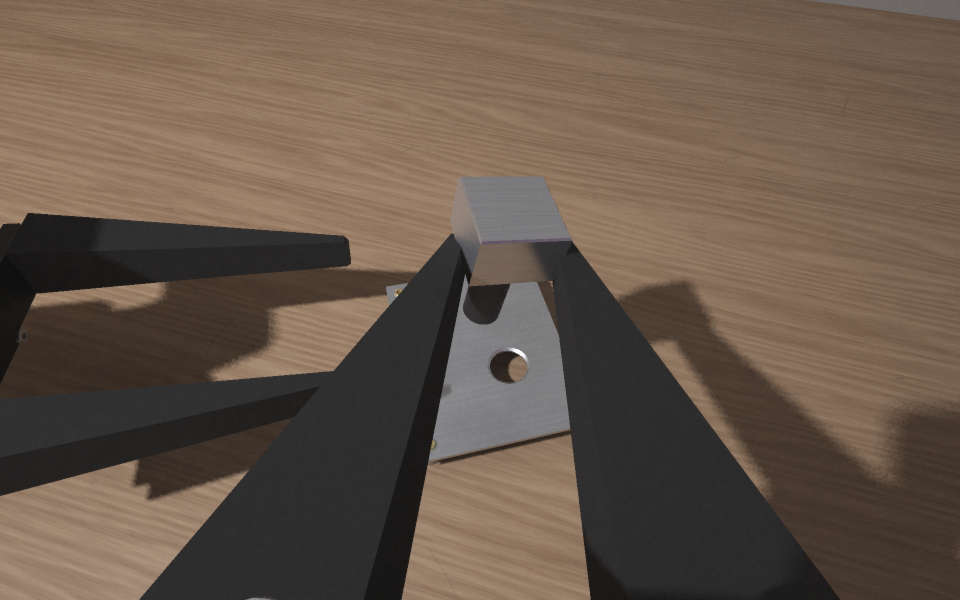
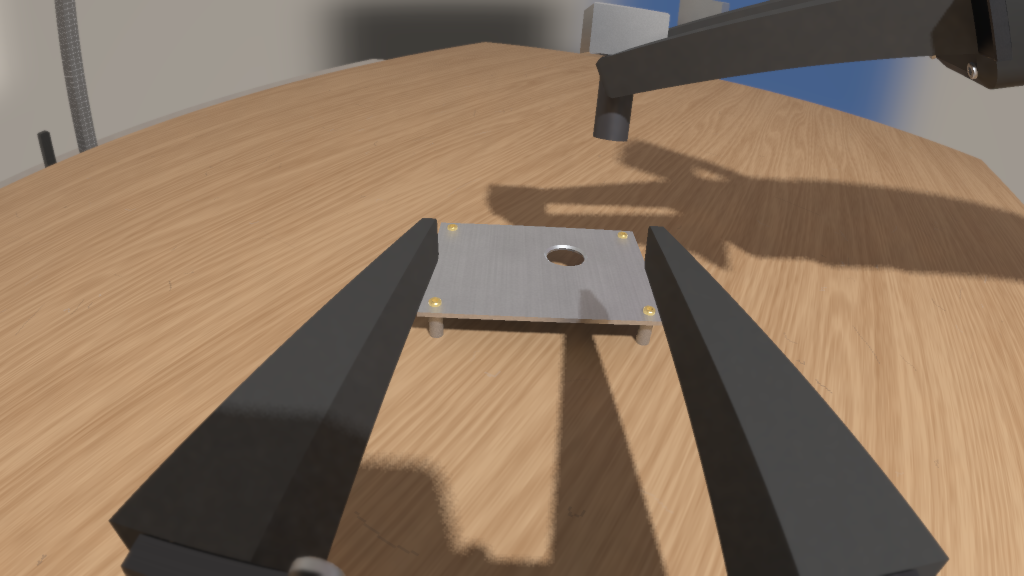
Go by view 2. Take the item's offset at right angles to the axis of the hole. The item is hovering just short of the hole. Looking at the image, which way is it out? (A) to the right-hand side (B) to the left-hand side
A
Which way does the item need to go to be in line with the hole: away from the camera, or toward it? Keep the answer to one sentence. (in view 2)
It needs to go away from the camera.
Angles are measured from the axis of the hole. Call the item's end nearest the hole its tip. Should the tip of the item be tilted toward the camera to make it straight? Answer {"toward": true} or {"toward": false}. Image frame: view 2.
{"toward": false}
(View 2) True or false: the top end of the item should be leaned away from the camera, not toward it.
False
